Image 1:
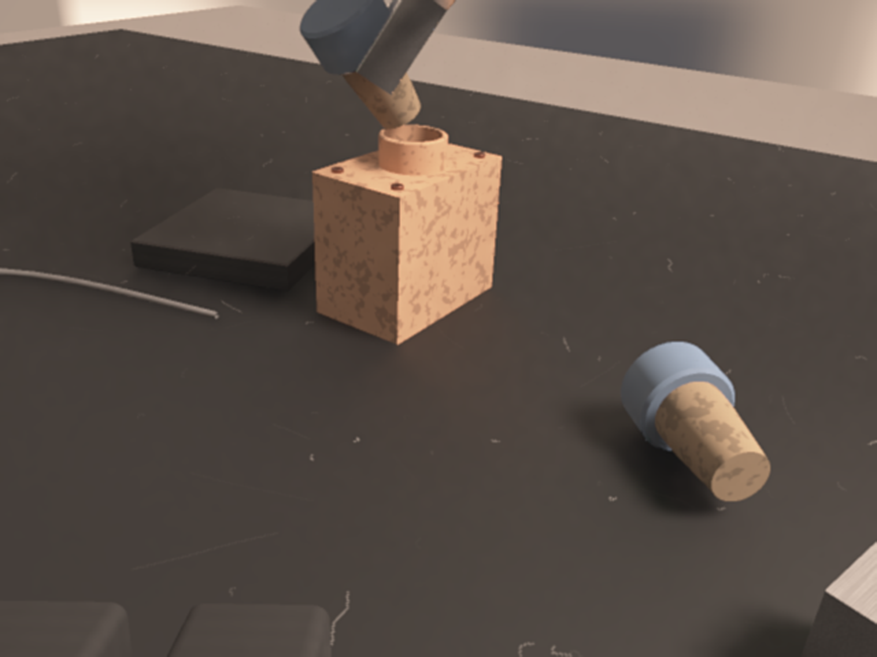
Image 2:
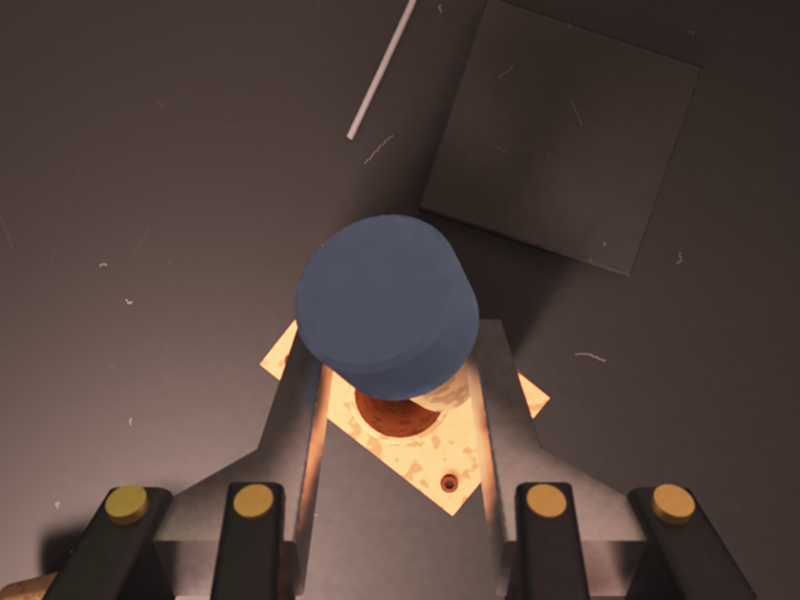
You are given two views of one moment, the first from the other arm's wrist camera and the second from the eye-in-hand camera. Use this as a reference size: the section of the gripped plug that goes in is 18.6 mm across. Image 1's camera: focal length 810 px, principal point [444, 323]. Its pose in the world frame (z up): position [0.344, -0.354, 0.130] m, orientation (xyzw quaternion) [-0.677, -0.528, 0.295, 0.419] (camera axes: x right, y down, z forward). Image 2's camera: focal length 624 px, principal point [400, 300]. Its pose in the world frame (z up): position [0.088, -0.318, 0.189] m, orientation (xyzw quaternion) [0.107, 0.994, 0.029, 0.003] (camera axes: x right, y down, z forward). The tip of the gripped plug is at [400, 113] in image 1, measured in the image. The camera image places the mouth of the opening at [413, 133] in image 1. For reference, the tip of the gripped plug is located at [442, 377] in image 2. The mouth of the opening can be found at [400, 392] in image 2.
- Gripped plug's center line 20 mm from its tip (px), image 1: [370, 64]
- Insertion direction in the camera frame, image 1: [-0.04, 0.88, 0.47]
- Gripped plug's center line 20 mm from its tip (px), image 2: [414, 340]
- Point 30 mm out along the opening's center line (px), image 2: [400, 431]
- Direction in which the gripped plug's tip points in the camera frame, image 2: [0.31, 0.43, 0.85]
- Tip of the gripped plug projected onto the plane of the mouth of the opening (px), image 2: [441, 373]
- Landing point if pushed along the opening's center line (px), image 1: [400, 126]
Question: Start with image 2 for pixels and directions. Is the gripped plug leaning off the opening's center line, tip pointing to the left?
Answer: No
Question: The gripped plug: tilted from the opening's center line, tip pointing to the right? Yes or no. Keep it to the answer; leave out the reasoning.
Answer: Yes
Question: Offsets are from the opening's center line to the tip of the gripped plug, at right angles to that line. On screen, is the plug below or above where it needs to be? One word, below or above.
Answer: above
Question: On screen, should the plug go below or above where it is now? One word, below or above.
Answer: below
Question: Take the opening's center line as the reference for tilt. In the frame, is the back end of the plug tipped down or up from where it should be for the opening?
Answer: up
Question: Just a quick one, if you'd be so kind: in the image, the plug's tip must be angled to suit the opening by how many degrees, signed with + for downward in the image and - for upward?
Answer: -28.4°
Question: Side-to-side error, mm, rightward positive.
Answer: 8.6 mm
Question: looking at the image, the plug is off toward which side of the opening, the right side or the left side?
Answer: the right side
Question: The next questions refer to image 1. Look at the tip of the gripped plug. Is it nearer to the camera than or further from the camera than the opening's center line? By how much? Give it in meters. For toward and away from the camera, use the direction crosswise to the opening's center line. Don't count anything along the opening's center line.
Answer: 0.0085 m further
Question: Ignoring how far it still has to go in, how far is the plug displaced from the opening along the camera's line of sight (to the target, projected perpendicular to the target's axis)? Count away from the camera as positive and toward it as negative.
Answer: +8.5 mm
